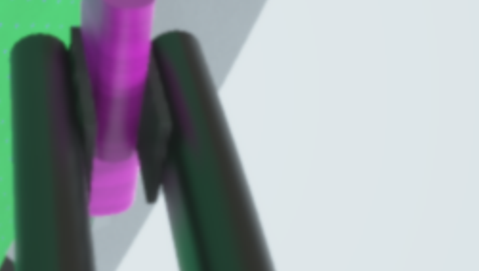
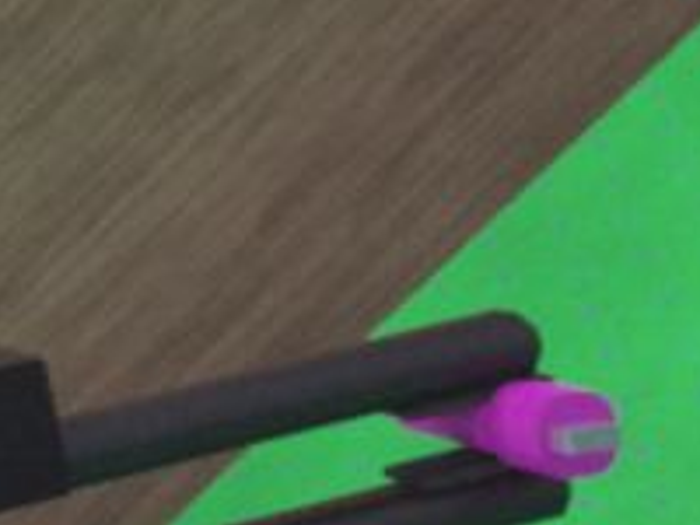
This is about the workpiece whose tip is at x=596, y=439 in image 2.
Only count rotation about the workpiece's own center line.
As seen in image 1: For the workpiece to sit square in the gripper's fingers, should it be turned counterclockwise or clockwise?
clockwise

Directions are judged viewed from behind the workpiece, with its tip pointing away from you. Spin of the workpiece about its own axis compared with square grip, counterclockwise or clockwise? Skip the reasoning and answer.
counterclockwise

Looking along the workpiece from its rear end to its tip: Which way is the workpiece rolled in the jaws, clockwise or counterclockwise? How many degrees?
6.5° counterclockwise

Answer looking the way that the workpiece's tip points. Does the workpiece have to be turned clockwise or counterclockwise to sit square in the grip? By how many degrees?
6.5° clockwise
